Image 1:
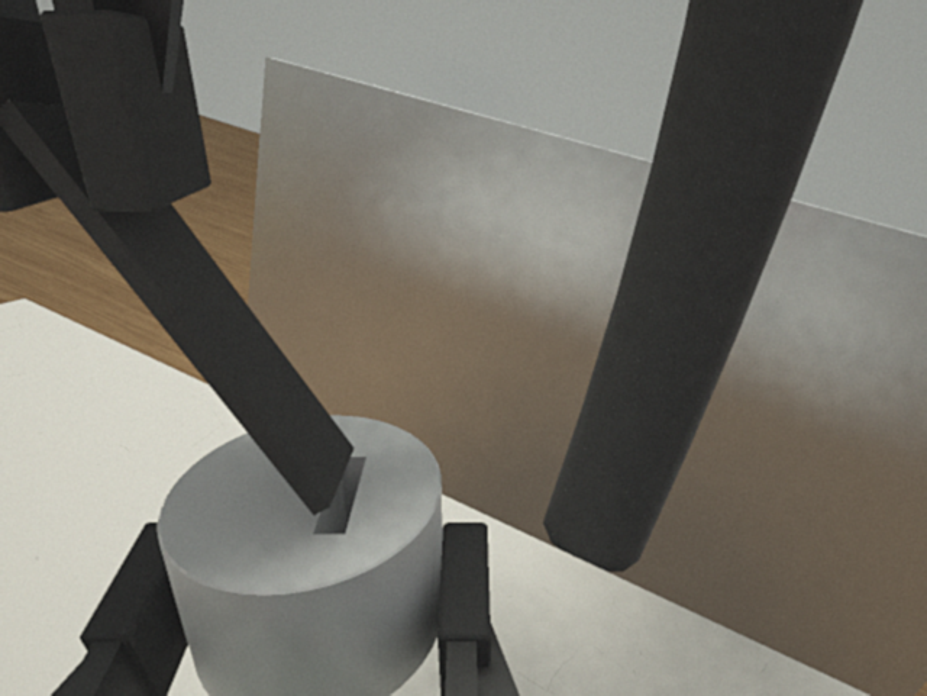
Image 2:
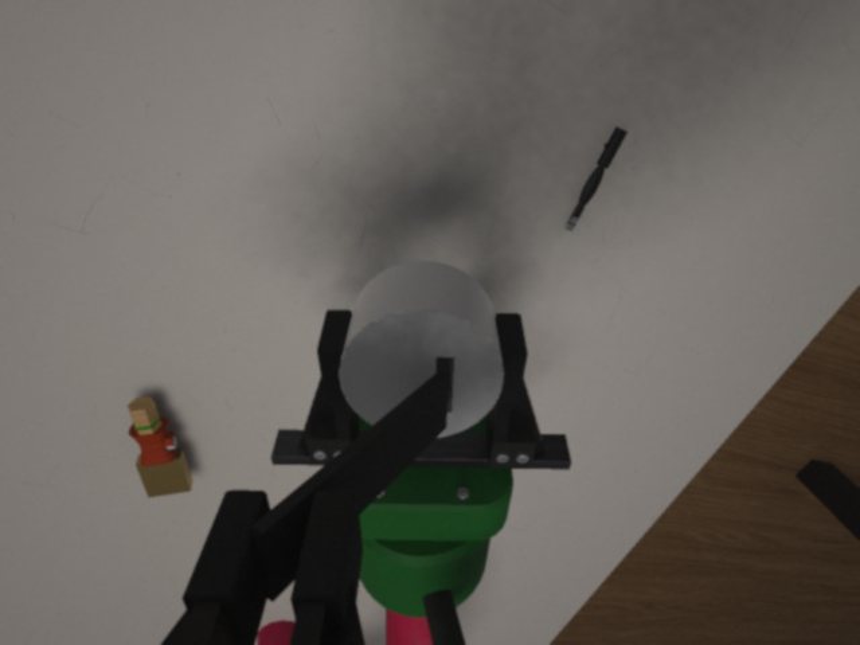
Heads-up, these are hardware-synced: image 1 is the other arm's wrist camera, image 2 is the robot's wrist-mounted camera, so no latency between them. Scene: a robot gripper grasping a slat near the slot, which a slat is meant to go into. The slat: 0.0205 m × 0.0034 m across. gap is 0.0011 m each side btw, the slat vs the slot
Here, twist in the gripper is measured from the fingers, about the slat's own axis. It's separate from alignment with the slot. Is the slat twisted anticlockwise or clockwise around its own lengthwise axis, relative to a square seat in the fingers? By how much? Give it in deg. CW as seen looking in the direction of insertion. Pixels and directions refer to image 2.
2° clockwise

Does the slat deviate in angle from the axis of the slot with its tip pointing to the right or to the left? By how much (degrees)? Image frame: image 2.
31° right

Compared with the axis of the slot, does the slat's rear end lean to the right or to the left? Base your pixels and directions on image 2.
left

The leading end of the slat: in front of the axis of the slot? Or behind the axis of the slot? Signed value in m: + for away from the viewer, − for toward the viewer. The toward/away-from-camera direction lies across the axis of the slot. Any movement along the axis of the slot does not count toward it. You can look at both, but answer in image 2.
0.0019

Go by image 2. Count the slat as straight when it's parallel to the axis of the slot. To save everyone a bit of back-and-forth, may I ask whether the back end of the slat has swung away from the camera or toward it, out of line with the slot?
Toward

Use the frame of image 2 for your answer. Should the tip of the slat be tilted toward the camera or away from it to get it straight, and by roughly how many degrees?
Toward the camera, 8°

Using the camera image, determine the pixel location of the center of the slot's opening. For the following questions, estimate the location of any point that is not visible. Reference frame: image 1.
x=342, y=492

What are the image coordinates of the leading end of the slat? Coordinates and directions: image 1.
x=336, y=479

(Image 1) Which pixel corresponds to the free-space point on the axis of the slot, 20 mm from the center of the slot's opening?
x=331, y=400

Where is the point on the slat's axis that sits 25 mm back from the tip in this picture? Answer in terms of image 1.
x=252, y=370

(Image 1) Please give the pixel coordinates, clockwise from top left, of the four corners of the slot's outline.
x=339, y=457, x=366, y=457, x=345, y=534, x=312, y=534

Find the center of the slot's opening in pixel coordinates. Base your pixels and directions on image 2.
x=444, y=385

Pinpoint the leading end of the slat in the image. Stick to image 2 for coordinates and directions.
x=443, y=399

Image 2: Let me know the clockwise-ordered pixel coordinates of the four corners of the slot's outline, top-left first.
x=436, y=356, x=454, y=357, x=451, y=412, x=434, y=412

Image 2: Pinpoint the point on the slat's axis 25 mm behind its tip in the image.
x=397, y=441

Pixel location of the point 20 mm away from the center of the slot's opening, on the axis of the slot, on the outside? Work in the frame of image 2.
x=445, y=429

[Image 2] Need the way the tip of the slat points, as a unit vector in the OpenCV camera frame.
[0.52, -0.35, 0.78]

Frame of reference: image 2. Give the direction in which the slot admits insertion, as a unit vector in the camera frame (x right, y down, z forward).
[0.00, -0.53, 0.85]

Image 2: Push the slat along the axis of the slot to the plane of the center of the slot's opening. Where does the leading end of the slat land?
x=443, y=390

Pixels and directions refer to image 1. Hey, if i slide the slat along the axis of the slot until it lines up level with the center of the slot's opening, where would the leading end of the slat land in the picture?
x=338, y=498
